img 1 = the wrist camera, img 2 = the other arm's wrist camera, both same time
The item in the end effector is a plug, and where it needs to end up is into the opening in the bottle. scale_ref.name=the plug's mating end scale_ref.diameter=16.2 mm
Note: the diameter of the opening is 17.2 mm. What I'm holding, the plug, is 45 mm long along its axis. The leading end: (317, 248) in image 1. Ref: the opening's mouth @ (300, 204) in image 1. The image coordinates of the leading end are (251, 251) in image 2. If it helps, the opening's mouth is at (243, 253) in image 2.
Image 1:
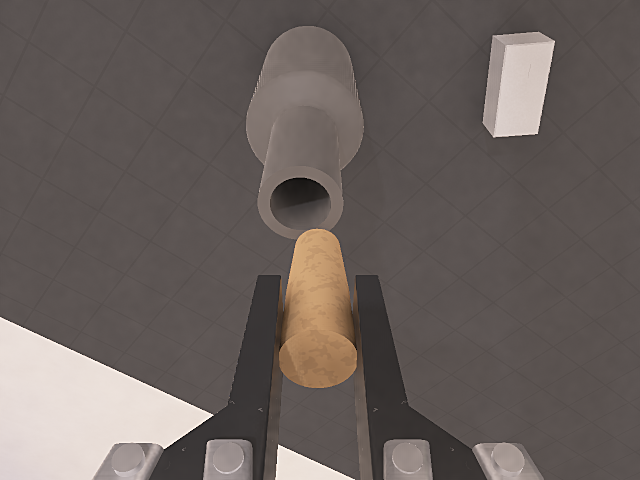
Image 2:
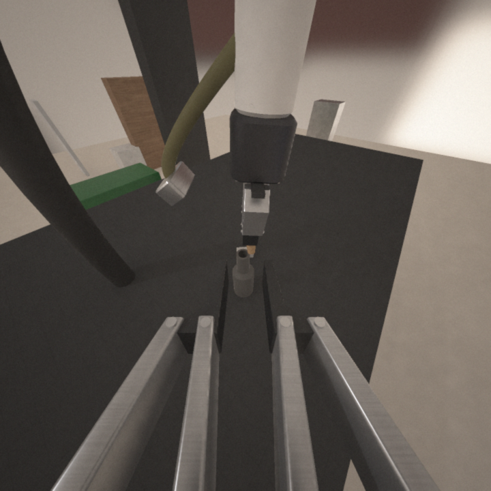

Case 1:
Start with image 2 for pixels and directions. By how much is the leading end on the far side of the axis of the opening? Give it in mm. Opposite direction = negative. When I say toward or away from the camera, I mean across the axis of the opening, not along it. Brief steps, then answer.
Image 2: leading end at (251, 251), opening at (243, 253)
Image 1: leading end at (317, 248), opening at (300, 204)
Let g be the gap along the axis, d the offset away from image 2's camera, and s the offset to the right in image 2
s ≈ 14.5 mm
In image 2 it looks 3.9 mm out along the axis: 0.63 g + 0.77 d - 0.03 s = 3.9
In image 1 it looks 5.8 mm across the axis (right is positive): 1.0 d + 0.05 s = 5.8
Solving: g = 0.7 mm, d = 5.1 mm
So: 5.1
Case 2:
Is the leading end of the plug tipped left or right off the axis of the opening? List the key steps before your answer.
Leading end at (251, 251)
10 mm back along its center line: (251, 247)
If it were straight, that would be at (251, 247)
The difference has a component of 0.4 px left
At about 0.58 px/mm, that's 0.4 / 0.58 = 0.7 mm
Its back end leans asin(0.7 / 10) = 4° that way, so its leading end points right
So: Right
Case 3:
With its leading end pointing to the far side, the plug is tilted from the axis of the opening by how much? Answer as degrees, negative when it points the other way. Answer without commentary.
0
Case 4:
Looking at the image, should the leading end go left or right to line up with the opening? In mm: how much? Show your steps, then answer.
Leading end at (251, 251), opening at (243, 253)
Gap along the axis ≈ 0.6 mm
Pushed straight in, it lands at (251, 251)
Its miss has a component of 8.2 px right
Scale that way ≈ 0.57 px/mm
Offset = 8.2 / 0.57 = 14.4 mm
So: Left, 14.4 mm
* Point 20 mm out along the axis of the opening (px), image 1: (298, 246)
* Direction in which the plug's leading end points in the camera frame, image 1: [0.00, -0.50, 0.86]
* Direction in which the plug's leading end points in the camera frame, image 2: [0.07, 0.67, 0.74]
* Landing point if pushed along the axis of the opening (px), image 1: (317, 246)
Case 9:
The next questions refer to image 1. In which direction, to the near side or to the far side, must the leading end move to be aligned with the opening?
Near side
